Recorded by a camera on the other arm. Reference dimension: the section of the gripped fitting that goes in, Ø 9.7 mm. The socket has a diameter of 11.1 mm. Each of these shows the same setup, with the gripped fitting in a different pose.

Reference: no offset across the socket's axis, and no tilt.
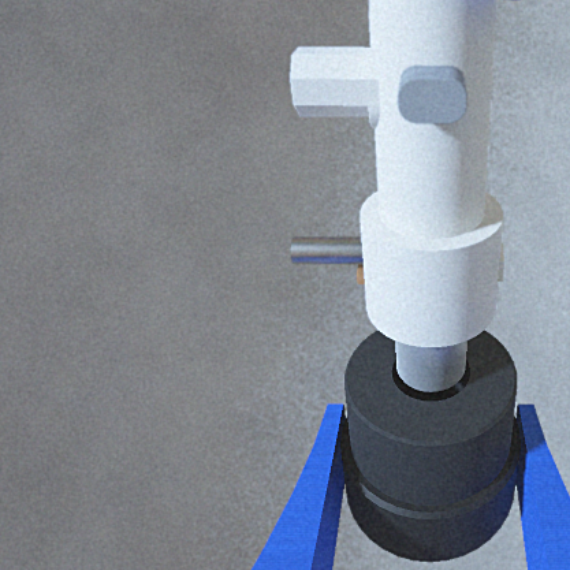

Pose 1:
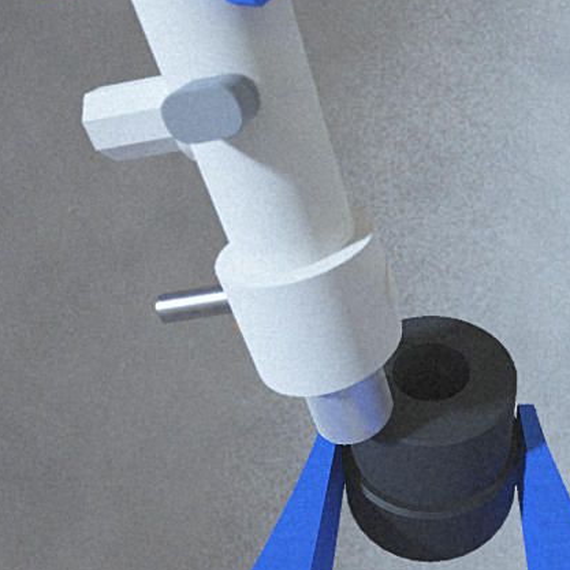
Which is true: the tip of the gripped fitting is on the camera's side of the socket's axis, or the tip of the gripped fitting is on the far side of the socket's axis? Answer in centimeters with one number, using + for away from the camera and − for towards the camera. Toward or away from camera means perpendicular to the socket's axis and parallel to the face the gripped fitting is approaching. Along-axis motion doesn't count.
-0.85

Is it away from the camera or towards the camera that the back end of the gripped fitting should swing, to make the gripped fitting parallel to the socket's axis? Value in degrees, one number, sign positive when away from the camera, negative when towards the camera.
-5
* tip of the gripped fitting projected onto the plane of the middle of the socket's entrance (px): [356, 425]

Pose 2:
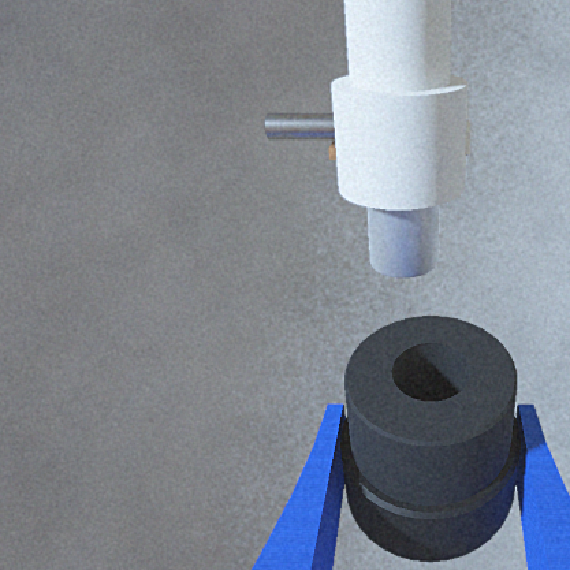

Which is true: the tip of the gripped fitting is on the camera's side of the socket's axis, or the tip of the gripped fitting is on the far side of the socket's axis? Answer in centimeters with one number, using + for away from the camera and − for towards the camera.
0.82

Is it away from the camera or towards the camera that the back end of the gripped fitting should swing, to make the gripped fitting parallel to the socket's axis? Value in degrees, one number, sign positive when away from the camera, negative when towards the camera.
-7
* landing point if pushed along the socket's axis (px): [406, 331]

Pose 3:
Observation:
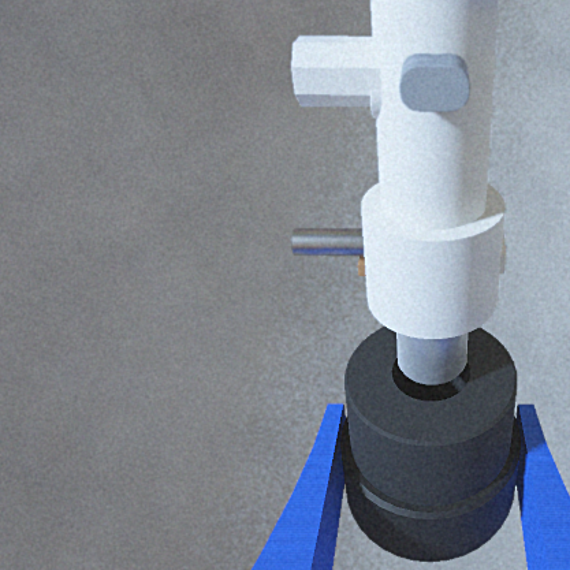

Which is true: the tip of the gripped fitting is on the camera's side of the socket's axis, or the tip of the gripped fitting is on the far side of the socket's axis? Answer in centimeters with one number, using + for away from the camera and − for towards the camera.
0.03

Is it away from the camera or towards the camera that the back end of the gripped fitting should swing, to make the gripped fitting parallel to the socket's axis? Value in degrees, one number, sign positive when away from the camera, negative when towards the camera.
0
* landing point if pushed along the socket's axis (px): [432, 368]

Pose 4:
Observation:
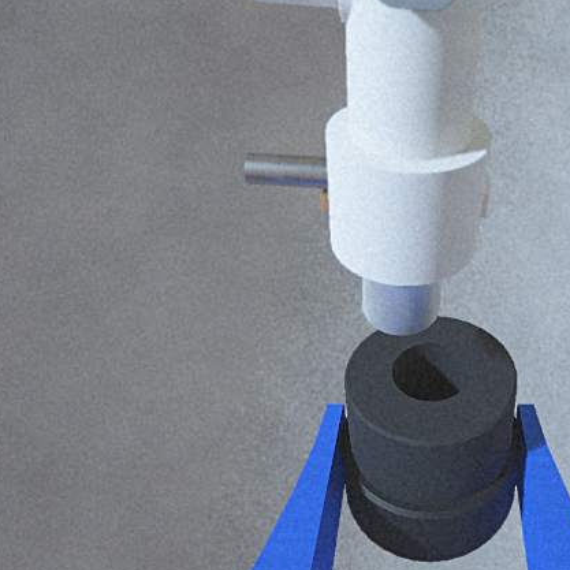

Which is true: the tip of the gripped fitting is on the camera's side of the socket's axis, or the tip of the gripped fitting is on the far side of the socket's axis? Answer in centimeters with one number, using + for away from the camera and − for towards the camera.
-0.13

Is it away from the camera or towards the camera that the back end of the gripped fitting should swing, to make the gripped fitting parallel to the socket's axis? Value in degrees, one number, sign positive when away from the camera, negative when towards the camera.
5
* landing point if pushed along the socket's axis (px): [403, 378]

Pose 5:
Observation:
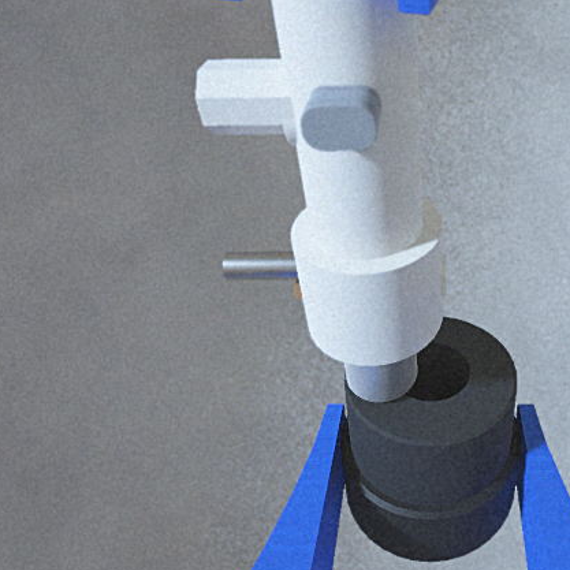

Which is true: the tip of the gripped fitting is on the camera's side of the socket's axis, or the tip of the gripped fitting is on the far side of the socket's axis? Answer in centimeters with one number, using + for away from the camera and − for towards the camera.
-0.13

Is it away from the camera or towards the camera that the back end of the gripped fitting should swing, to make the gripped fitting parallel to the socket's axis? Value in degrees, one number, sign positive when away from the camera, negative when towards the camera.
4
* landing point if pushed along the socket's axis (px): [382, 379]

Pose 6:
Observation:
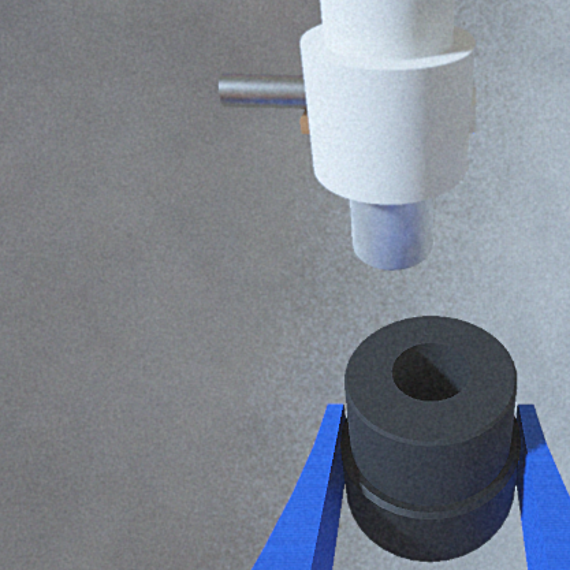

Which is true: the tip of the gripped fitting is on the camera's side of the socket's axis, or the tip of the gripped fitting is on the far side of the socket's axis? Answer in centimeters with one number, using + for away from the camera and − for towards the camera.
0.02

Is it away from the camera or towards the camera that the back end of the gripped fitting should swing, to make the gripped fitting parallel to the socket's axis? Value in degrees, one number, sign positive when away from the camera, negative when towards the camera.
4
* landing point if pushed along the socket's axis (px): [397, 370]

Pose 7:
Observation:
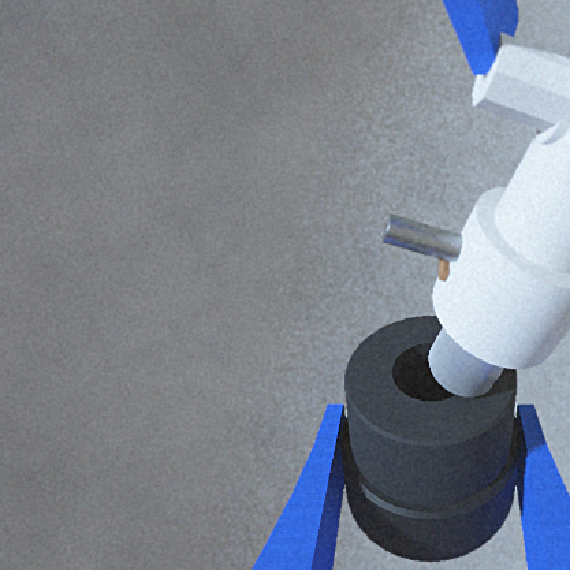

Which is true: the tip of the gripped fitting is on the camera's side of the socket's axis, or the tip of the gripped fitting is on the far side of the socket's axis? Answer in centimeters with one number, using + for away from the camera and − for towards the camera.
-0.11

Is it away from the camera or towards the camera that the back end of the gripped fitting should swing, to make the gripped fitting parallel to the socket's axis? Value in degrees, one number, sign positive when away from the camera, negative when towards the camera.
6
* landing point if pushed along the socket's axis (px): [460, 377]
